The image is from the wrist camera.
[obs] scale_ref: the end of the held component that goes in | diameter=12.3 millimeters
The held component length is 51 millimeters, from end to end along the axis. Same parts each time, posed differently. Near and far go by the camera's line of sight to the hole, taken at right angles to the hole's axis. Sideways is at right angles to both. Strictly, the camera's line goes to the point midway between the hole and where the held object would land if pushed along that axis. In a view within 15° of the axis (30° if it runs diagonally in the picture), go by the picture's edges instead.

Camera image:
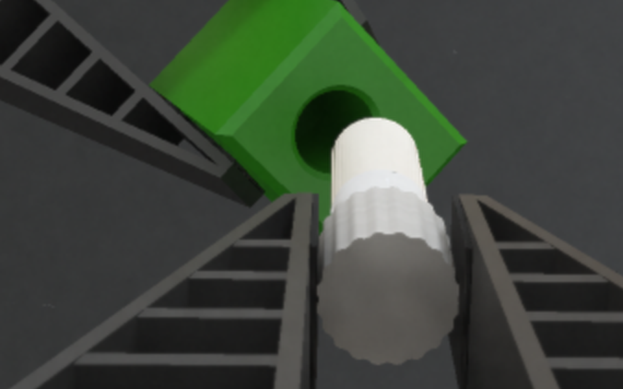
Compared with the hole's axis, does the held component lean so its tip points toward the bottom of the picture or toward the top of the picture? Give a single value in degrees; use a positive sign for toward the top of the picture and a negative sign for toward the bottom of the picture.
14
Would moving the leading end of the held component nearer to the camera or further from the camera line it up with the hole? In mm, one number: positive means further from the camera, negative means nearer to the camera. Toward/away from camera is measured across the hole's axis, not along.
-2.0
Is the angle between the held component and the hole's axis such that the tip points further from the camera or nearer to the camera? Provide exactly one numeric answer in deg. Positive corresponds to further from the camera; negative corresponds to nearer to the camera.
17
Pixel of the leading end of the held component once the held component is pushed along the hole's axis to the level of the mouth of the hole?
[346, 141]
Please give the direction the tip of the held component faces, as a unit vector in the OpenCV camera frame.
[0.00, -0.31, 0.95]

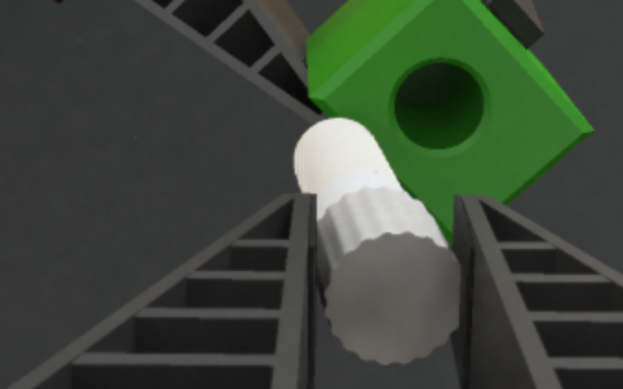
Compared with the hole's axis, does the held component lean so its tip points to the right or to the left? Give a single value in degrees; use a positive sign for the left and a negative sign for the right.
5
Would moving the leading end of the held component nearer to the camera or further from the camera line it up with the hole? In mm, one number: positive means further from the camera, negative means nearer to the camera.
-3.2
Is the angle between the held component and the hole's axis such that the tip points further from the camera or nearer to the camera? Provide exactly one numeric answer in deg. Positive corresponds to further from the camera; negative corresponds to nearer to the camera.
-1
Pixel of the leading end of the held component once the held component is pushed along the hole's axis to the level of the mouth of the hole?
[335, 156]
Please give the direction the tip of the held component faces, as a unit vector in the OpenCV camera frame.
[-0.13, -0.30, 0.94]

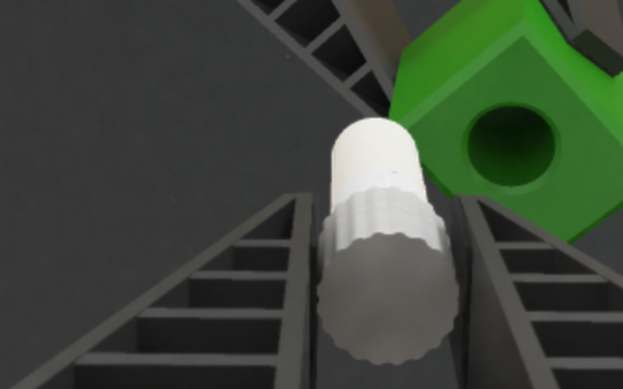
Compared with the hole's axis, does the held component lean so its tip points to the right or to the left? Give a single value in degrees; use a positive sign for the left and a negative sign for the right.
6
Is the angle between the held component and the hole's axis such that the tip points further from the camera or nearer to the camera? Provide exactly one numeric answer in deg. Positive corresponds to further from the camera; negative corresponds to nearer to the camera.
6
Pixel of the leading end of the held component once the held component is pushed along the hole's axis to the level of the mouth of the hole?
[378, 140]
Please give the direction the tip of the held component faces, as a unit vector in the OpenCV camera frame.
[0.00, -0.31, 0.95]

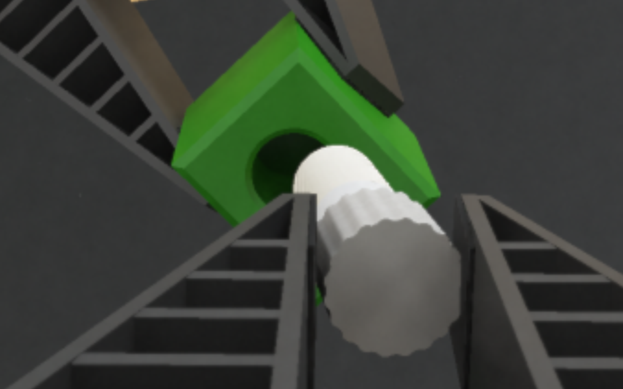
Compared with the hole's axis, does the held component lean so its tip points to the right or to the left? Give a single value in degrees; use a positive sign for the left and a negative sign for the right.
5
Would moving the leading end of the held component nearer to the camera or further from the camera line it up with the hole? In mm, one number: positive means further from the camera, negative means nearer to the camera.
0.6
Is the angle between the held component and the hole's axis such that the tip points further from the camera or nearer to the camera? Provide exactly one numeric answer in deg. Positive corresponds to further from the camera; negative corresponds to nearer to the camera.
3
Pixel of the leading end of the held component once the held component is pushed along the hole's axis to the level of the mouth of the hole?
[332, 167]
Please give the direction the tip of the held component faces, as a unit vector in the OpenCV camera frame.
[-0.13, -0.20, 0.97]

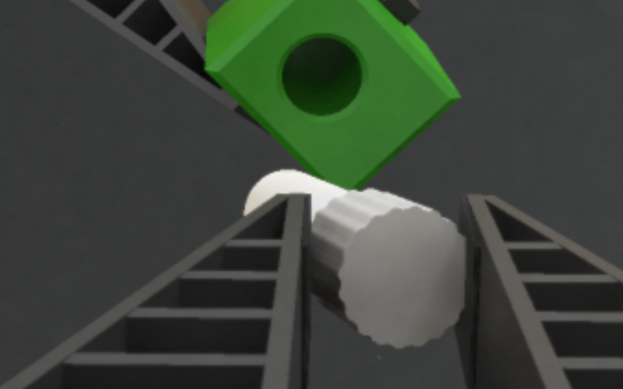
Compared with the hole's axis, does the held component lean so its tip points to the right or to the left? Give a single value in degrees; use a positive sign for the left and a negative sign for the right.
14
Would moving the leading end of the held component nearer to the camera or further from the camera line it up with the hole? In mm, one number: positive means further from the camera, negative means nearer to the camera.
-11.5
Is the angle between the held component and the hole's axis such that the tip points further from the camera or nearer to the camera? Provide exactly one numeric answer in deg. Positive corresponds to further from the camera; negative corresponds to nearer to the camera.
9
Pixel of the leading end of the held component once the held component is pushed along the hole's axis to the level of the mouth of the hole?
[277, 158]
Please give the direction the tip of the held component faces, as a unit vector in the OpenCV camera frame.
[-0.29, -0.11, 0.95]

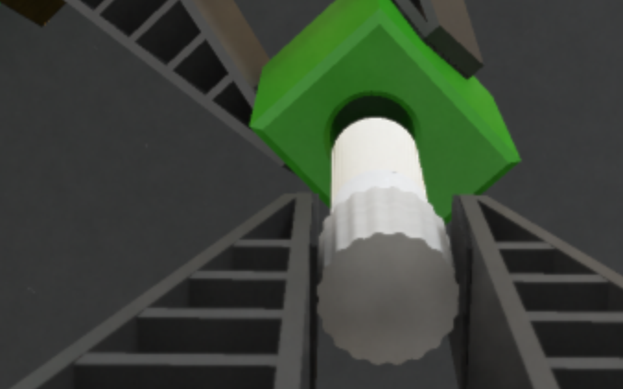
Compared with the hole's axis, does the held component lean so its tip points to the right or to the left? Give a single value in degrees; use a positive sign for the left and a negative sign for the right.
0
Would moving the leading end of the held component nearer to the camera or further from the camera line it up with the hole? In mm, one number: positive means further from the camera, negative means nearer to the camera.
0.0
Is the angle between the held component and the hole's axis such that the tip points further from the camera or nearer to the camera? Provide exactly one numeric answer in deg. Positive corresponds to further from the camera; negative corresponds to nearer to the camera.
0
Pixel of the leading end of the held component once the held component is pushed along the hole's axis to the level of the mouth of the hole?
[372, 138]
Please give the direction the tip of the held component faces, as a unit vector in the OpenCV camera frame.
[0.00, -0.31, 0.95]
